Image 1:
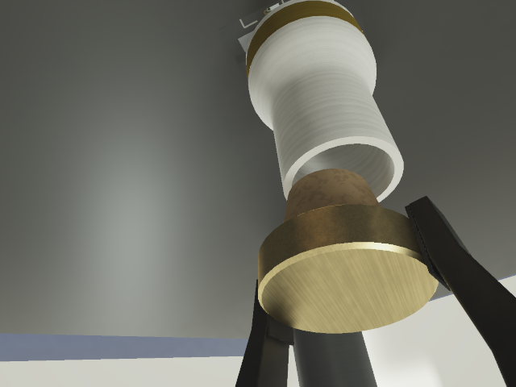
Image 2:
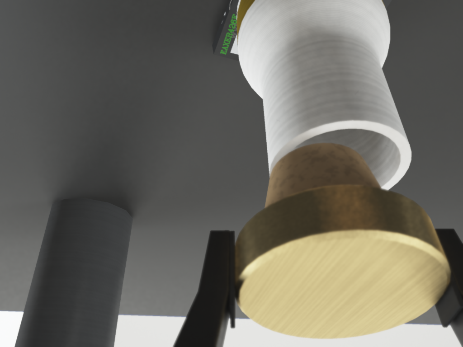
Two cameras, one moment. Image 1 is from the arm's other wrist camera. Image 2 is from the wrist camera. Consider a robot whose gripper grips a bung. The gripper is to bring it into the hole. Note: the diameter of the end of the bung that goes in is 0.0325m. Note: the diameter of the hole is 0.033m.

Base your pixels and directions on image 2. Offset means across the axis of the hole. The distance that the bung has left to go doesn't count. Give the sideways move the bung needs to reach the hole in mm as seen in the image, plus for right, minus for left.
+6.0 mm
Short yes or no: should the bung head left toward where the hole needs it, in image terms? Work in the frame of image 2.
No
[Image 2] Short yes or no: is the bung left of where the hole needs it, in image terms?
Yes
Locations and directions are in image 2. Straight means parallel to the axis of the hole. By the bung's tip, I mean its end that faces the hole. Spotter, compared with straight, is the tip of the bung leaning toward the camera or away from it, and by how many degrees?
Away from the camera, 6°
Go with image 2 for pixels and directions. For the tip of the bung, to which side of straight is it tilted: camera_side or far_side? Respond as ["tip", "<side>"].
["tip", "far_side"]
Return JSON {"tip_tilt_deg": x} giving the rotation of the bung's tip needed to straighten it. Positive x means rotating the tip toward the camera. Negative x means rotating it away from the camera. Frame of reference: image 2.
{"tip_tilt_deg": 6}
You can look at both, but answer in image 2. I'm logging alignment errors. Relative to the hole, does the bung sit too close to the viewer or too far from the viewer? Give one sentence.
It sits too close to the viewer.
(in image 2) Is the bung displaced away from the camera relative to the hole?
No
